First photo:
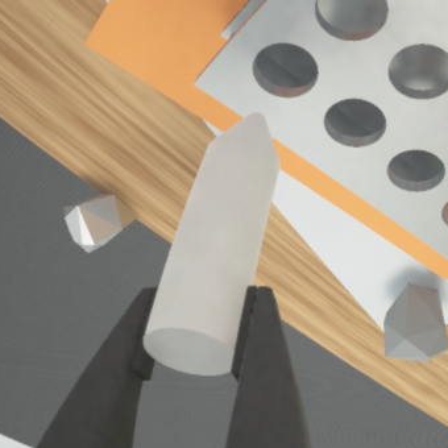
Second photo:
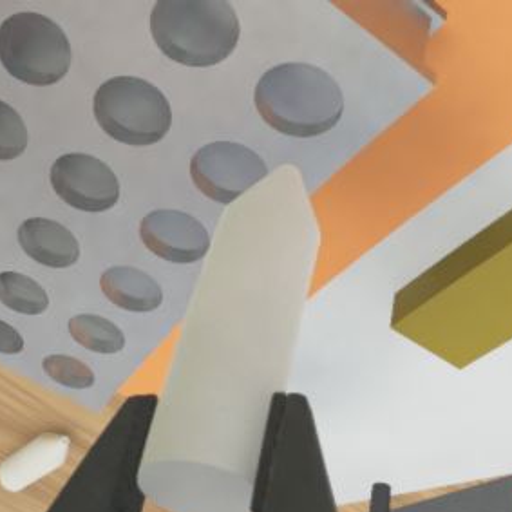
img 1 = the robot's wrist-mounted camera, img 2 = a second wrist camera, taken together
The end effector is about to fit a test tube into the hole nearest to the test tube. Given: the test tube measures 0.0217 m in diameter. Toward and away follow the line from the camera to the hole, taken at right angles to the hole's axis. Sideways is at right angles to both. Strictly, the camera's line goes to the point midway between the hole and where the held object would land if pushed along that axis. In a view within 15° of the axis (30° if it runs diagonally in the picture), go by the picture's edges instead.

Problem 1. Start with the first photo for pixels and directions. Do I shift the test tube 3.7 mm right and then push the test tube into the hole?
Yes. It's already straight, so go ahead.
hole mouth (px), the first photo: [285, 71]
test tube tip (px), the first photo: [256, 119]
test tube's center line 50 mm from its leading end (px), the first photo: [217, 245]
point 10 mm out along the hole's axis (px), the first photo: [279, 87]
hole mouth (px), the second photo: [298, 100]
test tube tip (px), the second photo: [288, 173]
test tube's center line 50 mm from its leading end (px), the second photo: [236, 347]
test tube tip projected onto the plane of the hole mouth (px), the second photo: [312, 104]
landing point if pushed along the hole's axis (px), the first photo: [274, 68]
